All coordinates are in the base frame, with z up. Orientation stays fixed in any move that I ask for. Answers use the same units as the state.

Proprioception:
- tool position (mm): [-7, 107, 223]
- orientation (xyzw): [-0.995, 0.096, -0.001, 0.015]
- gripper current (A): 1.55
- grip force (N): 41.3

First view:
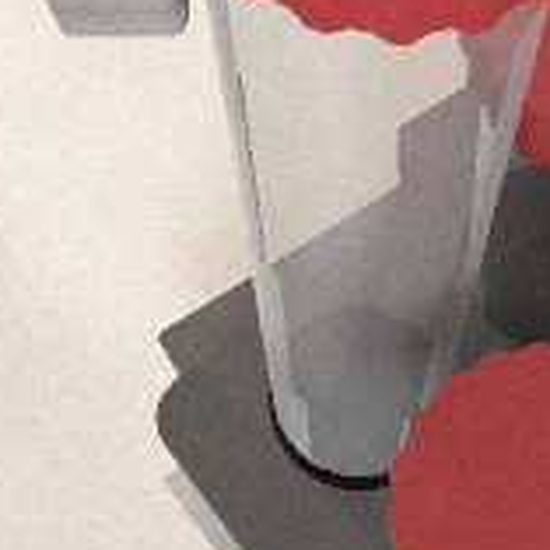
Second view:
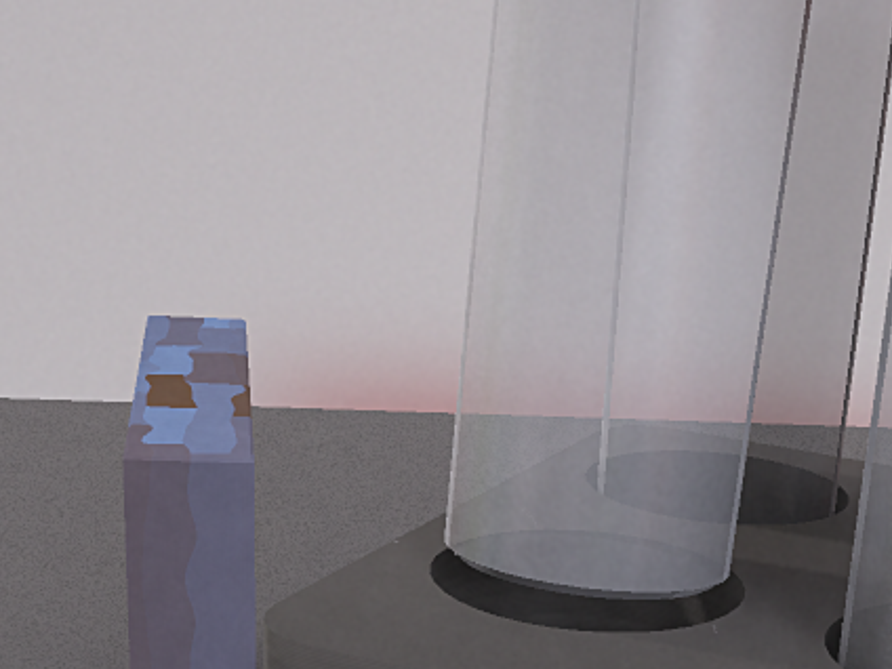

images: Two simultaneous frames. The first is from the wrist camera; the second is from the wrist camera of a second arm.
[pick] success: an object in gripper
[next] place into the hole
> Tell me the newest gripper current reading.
1.55 A

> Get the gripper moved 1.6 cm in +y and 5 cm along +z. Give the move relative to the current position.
[0, 16, 50]
